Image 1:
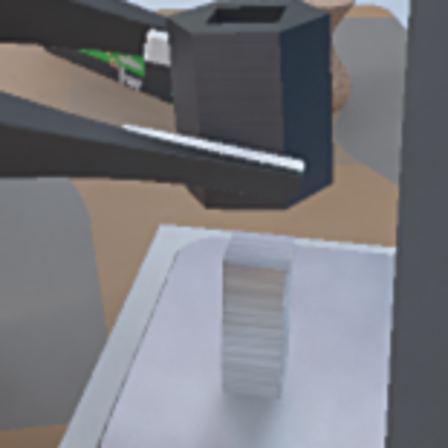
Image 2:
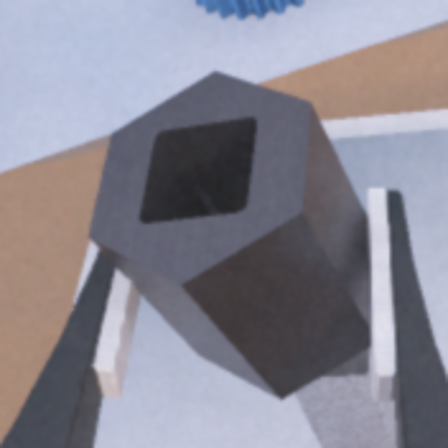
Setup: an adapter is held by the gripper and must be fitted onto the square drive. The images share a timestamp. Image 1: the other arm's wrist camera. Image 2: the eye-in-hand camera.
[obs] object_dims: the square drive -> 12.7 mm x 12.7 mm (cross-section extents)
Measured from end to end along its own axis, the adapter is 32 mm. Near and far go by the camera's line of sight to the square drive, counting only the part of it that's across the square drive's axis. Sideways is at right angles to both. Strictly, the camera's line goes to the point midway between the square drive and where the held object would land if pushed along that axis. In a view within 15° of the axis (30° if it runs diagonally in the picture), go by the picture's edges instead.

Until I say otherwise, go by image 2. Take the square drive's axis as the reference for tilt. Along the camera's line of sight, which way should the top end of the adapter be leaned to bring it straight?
Away from the camera

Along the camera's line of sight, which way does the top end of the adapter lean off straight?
Toward the camera

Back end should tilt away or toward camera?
away

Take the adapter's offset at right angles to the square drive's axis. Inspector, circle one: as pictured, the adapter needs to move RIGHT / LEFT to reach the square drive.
Right

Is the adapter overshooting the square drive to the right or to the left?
left

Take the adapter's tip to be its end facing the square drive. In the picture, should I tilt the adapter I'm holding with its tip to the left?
Yes

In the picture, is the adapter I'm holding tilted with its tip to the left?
No
